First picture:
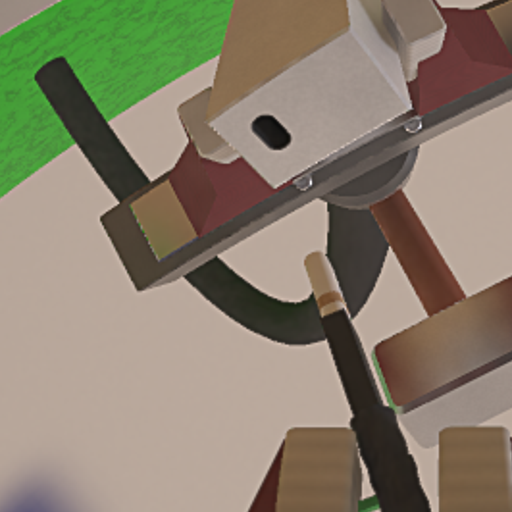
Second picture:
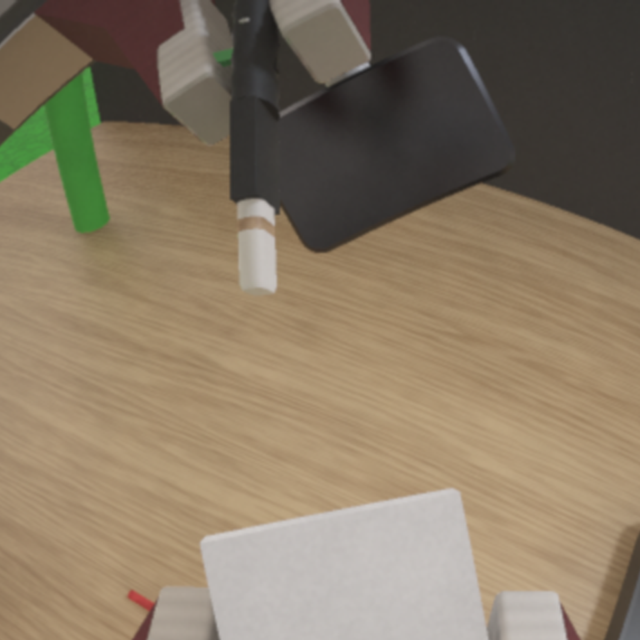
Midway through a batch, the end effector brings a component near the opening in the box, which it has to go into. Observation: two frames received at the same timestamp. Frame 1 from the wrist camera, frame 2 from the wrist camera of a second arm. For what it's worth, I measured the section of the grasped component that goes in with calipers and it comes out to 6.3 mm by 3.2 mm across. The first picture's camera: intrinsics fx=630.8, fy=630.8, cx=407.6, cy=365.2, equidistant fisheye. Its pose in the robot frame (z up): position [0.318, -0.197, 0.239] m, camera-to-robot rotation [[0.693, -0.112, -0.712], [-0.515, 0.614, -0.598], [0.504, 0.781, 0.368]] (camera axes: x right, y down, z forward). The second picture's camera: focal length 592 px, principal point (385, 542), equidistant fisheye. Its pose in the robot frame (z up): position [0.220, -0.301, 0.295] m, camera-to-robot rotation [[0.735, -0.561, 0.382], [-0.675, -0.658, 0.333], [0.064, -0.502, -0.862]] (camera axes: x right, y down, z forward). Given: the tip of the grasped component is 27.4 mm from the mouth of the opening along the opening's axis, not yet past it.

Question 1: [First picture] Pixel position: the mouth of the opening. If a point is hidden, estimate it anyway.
(271, 132)
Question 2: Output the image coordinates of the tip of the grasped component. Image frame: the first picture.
(317, 262)
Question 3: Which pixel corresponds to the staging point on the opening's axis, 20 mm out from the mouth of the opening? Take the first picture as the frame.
(267, 210)
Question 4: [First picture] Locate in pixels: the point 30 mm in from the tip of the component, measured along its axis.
(389, 464)
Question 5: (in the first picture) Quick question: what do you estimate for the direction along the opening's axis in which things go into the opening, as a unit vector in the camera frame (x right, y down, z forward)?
[-0.13, -0.81, 0.57]
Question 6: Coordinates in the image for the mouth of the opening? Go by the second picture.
(269, 528)
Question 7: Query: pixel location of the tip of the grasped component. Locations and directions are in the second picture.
(258, 291)
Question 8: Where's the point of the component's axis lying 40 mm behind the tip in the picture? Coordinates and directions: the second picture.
(256, 16)
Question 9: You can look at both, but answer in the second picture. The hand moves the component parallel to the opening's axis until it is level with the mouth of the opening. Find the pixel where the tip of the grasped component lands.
(299, 519)
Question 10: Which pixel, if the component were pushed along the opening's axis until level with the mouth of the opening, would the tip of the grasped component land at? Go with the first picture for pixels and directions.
(313, 148)
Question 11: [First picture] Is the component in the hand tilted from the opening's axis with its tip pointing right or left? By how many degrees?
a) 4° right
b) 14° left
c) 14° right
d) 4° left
b
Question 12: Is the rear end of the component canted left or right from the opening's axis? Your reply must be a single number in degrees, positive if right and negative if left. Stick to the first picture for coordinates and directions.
14
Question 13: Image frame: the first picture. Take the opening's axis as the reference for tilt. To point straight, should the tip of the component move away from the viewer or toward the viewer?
away
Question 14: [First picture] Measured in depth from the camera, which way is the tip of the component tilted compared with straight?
Toward the camera
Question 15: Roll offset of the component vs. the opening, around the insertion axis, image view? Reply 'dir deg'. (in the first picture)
cw 19
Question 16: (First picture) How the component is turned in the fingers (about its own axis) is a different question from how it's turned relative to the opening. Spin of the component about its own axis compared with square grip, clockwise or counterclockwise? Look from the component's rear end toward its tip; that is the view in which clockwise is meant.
counterclockwise
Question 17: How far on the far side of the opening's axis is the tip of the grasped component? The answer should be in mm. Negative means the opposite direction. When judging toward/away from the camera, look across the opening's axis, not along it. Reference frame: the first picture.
3
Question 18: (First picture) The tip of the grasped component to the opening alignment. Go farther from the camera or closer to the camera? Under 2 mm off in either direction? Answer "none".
closer
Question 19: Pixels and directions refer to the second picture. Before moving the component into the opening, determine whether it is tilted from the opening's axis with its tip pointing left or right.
left
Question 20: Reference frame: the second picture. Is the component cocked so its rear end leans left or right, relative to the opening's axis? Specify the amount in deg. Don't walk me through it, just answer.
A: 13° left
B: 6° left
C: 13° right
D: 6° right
D
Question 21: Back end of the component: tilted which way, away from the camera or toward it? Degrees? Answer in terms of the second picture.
Toward the camera, 15°
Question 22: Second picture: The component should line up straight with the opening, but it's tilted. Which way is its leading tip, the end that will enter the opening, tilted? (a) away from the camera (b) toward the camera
a
